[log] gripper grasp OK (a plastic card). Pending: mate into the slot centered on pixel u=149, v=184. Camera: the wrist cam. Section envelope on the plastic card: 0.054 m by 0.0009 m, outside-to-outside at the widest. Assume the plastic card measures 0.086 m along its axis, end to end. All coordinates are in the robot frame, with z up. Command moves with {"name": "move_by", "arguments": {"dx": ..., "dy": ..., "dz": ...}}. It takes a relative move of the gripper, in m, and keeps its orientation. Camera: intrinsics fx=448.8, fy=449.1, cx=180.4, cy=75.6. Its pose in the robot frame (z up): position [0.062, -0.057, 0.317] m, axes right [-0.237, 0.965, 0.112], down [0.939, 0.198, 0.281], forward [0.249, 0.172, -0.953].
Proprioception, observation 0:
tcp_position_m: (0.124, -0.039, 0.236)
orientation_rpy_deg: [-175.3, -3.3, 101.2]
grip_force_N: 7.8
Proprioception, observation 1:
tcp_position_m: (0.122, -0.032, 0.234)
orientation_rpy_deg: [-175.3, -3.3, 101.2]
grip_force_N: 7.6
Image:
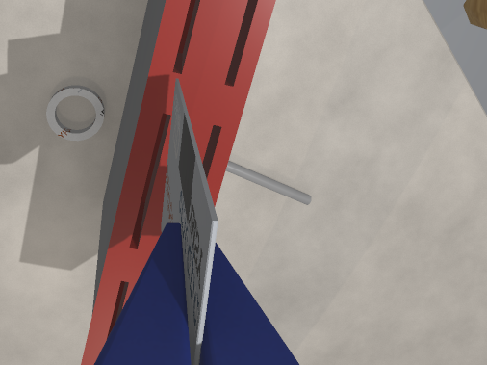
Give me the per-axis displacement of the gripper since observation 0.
(-0.002, 0.007, -0.002)

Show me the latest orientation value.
[-175.3, -3.3, 101.2]

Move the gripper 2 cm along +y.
{"name": "move_by", "arguments": {"dx": 0.000, "dy": 0.020, "dz": 0.000}}
